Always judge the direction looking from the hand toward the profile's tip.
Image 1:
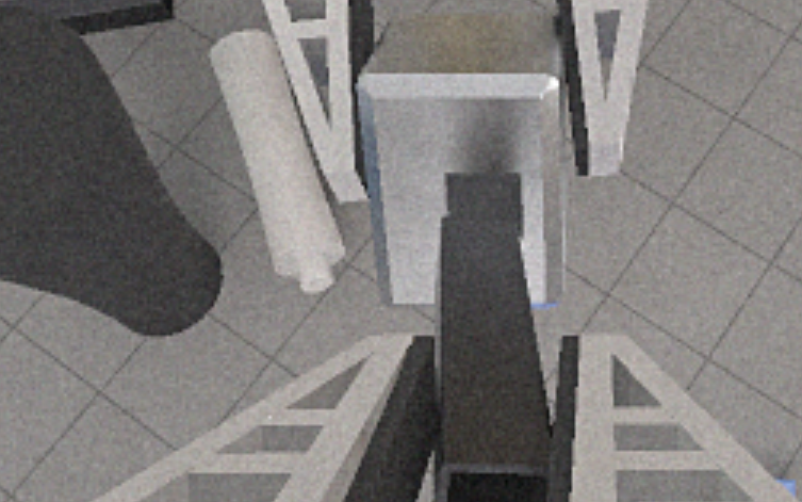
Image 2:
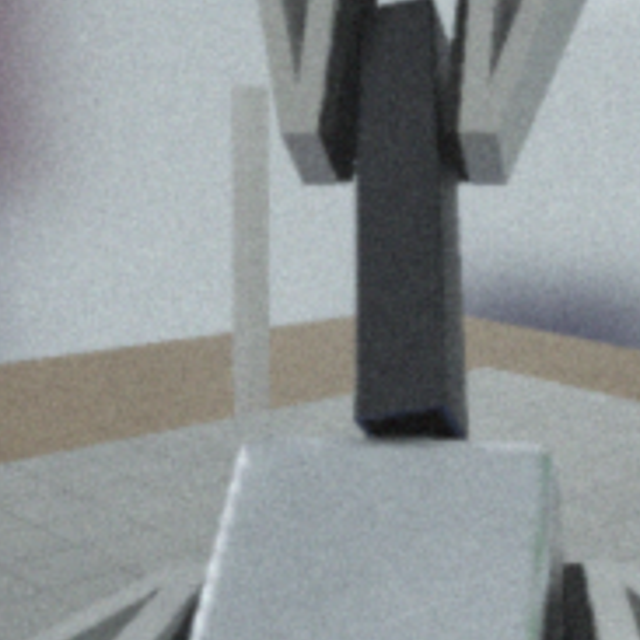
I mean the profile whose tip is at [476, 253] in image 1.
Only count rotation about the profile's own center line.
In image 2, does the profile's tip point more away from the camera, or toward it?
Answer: Toward

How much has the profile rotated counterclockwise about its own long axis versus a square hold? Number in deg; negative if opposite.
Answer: -8

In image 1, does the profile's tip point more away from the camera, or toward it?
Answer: Away

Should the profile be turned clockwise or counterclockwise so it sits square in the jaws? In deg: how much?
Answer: 8° counterclockwise
